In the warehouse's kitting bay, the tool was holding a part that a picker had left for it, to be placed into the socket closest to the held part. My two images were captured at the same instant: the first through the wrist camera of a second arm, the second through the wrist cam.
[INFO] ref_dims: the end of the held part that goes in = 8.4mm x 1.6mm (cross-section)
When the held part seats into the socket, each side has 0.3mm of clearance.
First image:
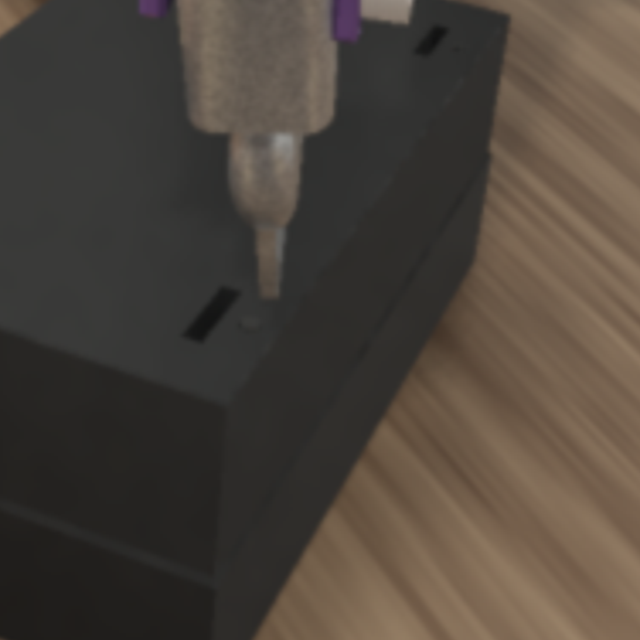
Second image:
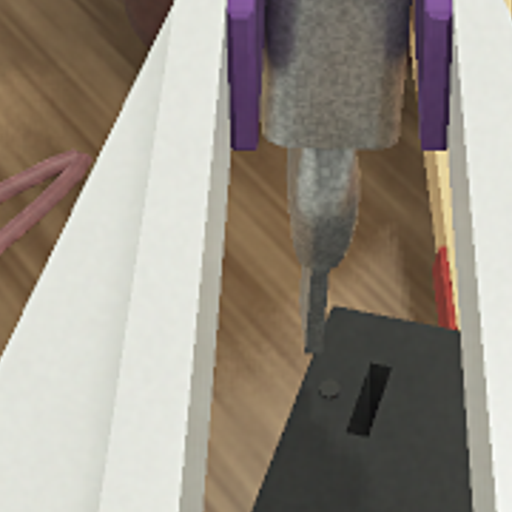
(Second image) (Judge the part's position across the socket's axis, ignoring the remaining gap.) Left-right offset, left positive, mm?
5.5 mm
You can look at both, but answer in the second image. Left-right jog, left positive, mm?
-5.5 mm
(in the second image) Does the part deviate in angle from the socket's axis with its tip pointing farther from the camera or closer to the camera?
Closer
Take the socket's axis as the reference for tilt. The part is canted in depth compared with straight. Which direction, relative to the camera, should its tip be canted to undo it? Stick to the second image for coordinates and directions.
Away from the camera
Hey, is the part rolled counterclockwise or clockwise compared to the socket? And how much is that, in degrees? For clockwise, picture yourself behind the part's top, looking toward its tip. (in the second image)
Counterclockwise, 20 degrees
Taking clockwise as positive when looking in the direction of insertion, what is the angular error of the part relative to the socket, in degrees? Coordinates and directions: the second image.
-20°
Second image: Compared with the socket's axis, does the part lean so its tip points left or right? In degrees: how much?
Left, 4 degrees
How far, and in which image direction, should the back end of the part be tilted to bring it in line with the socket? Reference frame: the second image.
4° to the left
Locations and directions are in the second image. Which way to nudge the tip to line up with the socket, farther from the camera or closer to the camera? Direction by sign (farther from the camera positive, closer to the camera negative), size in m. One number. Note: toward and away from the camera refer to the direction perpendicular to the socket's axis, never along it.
-0.0017
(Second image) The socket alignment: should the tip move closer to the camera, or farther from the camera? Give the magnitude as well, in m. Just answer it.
Closer, 0.0017 m
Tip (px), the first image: (272, 265)
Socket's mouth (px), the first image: (212, 313)
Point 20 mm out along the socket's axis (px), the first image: (224, 134)
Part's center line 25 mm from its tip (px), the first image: (262, 57)
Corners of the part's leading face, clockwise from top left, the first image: (267, 234), (284, 234), (278, 298), (261, 298)
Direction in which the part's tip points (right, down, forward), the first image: [-0.01, 0.74, 0.67]
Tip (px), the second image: (310, 328)
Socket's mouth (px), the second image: (369, 399)
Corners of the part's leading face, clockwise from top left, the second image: (299, 304), (315, 304), (321, 353), (304, 353)
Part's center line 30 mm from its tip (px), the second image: (333, 34)
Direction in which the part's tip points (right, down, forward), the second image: [-0.08, 0.92, 0.39]
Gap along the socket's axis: 0.0077 m
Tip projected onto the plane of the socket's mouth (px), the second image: (311, 385)
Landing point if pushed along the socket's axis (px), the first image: (266, 332)
